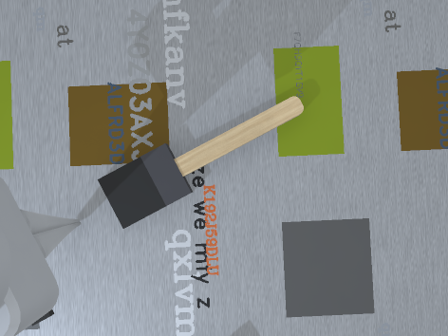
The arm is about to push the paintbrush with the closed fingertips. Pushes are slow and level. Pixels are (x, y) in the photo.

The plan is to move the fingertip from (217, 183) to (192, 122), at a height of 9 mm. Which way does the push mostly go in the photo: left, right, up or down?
up

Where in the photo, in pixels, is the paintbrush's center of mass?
(184, 165)

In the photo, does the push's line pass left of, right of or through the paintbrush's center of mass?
Right of it

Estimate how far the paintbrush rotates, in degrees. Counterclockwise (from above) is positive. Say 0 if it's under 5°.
27
